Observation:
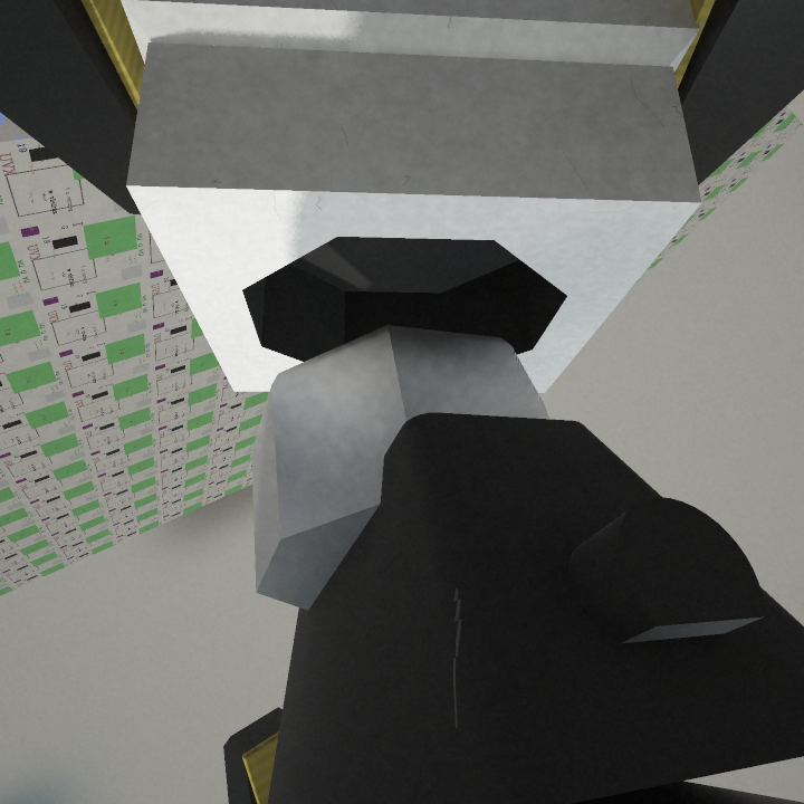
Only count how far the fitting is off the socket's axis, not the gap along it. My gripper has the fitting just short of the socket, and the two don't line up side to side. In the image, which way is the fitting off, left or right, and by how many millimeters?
Left, 1 mm
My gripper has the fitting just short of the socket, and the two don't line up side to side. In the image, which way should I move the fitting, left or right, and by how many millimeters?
Right, 1 mm
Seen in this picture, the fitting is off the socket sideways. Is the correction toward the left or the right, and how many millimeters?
Toward the right, 1 mm
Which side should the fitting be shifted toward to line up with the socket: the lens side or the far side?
the lens side
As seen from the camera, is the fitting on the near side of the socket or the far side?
far
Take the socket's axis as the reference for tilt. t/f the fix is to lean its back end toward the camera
false
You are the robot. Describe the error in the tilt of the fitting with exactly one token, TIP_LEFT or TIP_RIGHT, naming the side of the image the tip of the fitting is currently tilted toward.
TIP_LEFT
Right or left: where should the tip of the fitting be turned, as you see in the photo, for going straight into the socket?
right
